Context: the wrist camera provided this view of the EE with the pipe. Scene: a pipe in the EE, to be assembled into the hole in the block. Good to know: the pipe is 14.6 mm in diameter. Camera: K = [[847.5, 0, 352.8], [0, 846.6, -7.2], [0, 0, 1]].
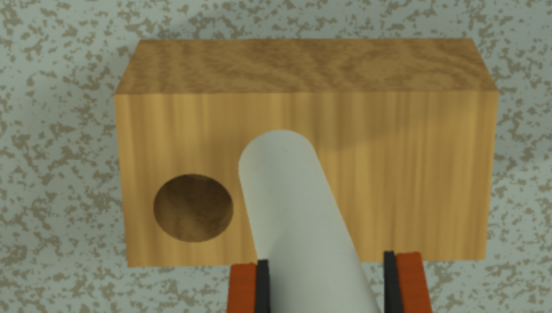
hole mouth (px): [193, 208]
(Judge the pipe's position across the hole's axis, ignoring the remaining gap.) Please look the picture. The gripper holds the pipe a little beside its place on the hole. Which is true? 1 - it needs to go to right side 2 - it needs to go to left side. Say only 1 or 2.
2
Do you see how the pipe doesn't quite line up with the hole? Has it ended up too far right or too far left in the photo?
It's ended up too far right.
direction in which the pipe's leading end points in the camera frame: [-0.24, -0.31, 0.92]
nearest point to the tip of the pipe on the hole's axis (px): [187, 239]
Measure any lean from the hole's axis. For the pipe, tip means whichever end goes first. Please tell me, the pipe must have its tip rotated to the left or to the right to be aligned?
To the right.
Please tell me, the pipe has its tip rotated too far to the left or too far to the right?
Too far to the left.
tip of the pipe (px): [277, 165]
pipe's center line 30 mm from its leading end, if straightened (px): [272, 267]
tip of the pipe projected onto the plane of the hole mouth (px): [279, 138]
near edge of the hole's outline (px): [197, 174]
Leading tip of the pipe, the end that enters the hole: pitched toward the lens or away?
Away
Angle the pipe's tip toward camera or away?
toward
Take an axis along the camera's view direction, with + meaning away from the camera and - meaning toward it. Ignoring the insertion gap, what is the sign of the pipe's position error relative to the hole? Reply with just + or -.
-
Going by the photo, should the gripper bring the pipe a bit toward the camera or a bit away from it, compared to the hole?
A bit away from the camera, 18.0 mm.
